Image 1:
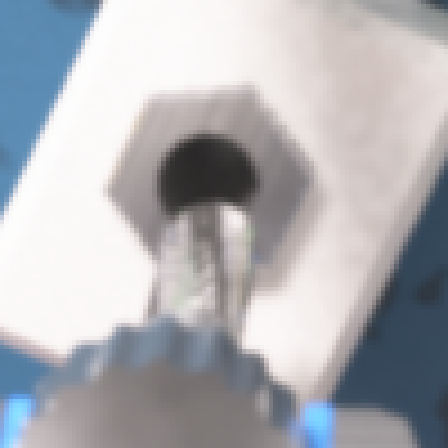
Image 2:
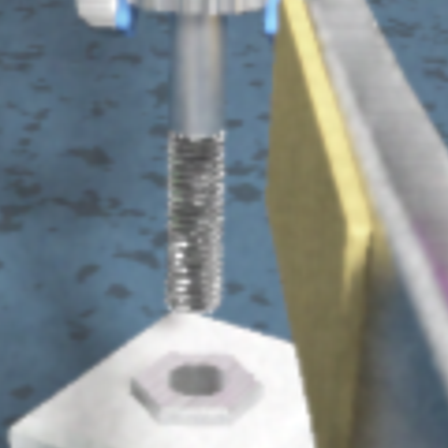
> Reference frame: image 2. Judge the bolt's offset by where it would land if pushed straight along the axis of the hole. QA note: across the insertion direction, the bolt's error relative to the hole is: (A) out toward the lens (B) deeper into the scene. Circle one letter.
B
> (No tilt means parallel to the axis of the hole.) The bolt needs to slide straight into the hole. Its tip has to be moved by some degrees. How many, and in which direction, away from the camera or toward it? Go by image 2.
6 degrees, away from the camera.
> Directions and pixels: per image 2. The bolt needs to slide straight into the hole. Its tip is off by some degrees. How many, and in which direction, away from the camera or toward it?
6 degrees, toward the camera.
